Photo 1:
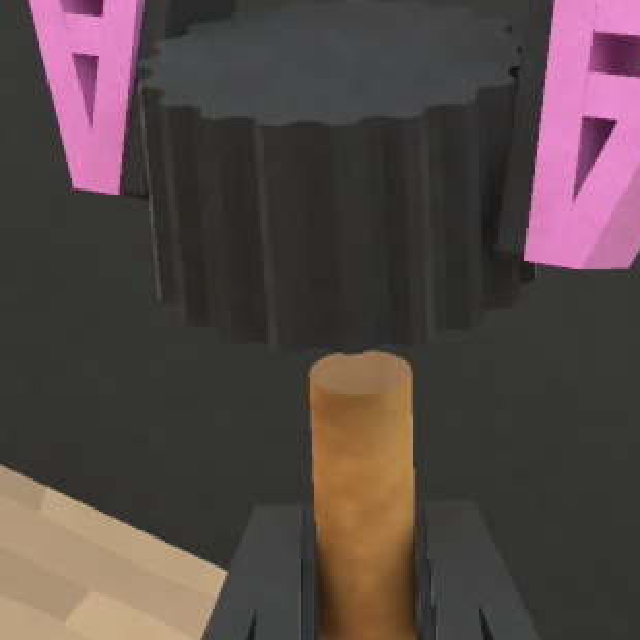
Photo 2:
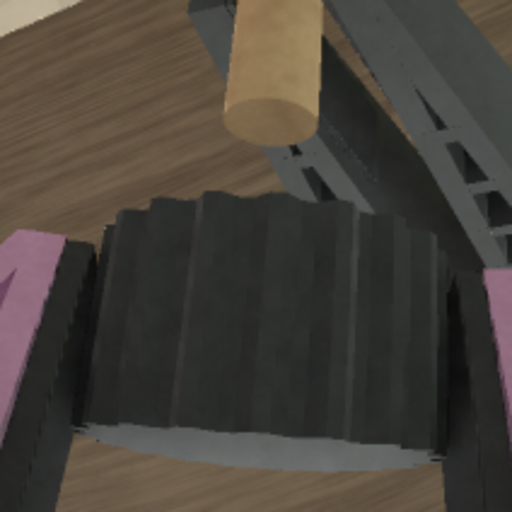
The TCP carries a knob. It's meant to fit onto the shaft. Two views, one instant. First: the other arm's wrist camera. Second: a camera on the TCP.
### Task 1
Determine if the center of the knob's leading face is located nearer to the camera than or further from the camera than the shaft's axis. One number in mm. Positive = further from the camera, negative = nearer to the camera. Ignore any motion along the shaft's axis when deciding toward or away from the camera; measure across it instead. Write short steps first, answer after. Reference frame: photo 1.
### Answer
Photo 1: leading end at [345, 268], shaft at [360, 372]
Photo 2: leading end at [274, 258], shaft at [270, 123]
Let g be the gap along the axis, d the offset away from photo 1's camera, and s the offset to the right in photo 1
s ≈ -0.9 mm
In photo 1 it looks 8.1 mm out along the axis: 0.9 g + 0.43 d = 8.1
In photo 2 it looks 11.9 mm out along the axis: 0.86 g - 0.45 d - 0.24 s = 11.9
Solving: g = 11.2 mm, d = -4.6 mm
So: -4.6

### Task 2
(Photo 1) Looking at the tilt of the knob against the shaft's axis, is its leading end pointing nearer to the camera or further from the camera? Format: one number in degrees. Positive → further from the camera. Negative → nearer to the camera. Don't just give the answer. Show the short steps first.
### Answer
If it were straight, the knob would be seen about 68° from end-on
It's seen about 65° from end-on
Its rear end leans 68 - 65 = 3° nearer to the camera, so its leading end points further from the camera
So: +3

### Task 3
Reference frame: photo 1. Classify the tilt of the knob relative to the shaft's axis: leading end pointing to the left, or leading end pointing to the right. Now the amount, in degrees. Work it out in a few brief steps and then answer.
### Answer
Leading end at [345, 268]
10 mm back along its center line: [339, 148]
If it were straight, that would be at [341, 147]
The difference has a component of 2.7 px to the left
At about 13.11 px/mm, that's 2.7 / 13.11 = 0.2 mm
Its rear end leans asin(0.2 / 10) = 1° that way, so its leading end points to the right
So: right, 1°
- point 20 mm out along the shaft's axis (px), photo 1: [353, 141]
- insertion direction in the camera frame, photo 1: [0.04, 0.93, 0.36]
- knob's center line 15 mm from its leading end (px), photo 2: [260, 426]
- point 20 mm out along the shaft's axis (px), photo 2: [251, 339]
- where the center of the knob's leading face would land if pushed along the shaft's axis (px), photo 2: [282, 148]
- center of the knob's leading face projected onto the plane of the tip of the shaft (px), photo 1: [349, 397]
